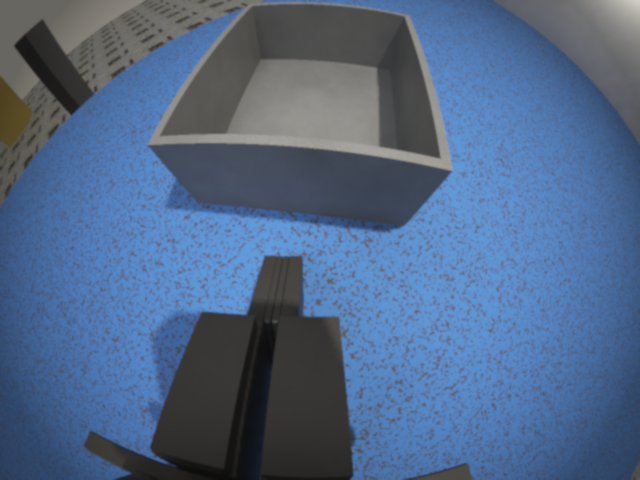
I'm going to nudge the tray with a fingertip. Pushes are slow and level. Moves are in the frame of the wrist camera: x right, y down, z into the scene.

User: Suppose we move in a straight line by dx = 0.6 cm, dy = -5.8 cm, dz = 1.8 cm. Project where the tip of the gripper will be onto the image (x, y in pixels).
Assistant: (303, 157)

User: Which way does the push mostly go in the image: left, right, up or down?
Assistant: up

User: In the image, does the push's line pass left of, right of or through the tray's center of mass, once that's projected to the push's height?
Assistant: Through it

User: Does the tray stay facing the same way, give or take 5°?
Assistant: Yes.
